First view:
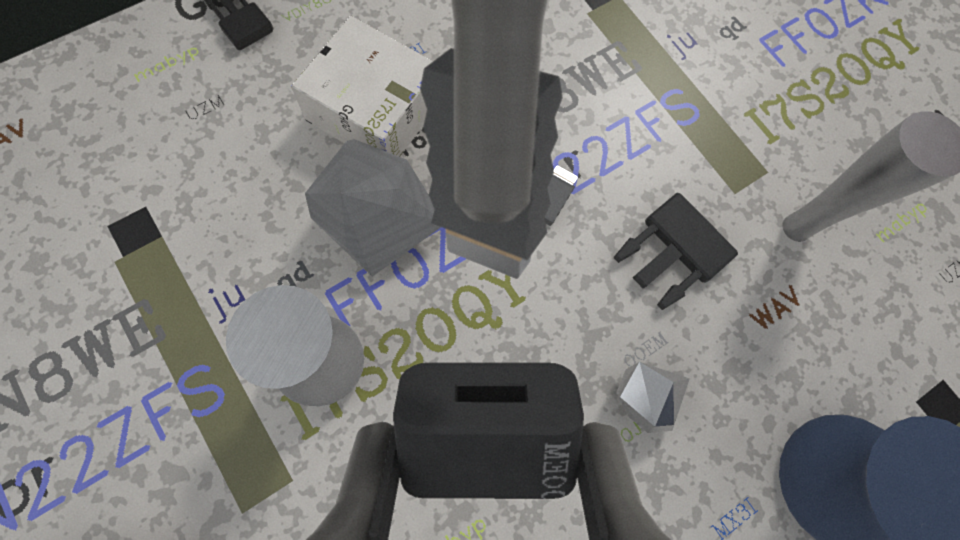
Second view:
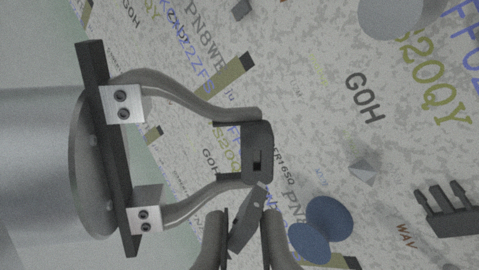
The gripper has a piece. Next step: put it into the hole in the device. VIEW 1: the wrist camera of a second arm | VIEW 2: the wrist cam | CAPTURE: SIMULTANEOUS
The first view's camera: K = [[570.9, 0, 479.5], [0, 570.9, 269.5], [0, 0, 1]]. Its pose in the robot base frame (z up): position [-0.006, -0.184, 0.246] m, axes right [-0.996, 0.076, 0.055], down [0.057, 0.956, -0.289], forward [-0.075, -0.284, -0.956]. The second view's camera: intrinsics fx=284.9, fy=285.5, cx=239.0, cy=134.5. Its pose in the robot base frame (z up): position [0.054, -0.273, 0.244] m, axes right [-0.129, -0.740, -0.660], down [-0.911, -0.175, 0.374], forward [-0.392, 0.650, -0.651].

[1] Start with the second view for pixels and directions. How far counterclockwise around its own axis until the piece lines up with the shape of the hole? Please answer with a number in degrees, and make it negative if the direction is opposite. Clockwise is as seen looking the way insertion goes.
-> 29
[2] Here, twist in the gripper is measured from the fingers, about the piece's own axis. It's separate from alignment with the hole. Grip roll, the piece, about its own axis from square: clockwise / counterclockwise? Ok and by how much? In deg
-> 29 degrees clockwise
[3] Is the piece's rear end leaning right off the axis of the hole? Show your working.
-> Leading end at (256, 191)
20 mm back along its center line: (244, 225)
If it were straight, that would be at (259, 226)
The difference has a component of 14.9 px left
At about 2.96 px/mm, that's 14.9 / 2.96 = 5.0 mm
Its rear end leans asin(5.0 / 20) = 14° that way, so its leading end points right
Answer: no
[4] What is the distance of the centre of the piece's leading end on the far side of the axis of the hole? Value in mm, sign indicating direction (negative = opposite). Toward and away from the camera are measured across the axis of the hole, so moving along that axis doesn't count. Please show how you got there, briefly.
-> The second view: leading end at (256, 191), hole at (257, 160)
The first view: leading end at (488, 257), hole at (491, 392)
Let g be the gap along the axis, d the offset away from the second view's camera, and s the offset to the right in the second view
s ≈ -1.9 mm
In the second view it looks 12.2 mm out along the axis: 0.48 g + 0.88 d + 0.01 s = 12.2
In the first view it looks 17.8 mm out along the axis: 0.72 g + 0.07 d + 0.69 s = 17.8
Solving: g = 26.6 mm, d = -0.6 mm
Answer: -0.6
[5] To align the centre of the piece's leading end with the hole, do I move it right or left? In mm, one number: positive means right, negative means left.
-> 1.9
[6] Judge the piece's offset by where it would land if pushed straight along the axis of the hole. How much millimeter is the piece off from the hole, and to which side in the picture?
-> 1.9 mm to the left
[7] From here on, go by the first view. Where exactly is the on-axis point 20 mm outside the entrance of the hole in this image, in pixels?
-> (491, 289)
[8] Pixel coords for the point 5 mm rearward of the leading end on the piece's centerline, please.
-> (488, 230)
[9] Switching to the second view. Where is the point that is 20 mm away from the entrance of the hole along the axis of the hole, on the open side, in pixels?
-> (259, 183)
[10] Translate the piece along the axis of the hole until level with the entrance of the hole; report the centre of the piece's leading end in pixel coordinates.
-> (253, 160)
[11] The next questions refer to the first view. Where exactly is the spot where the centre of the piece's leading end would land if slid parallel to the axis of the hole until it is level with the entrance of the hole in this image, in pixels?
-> (488, 401)
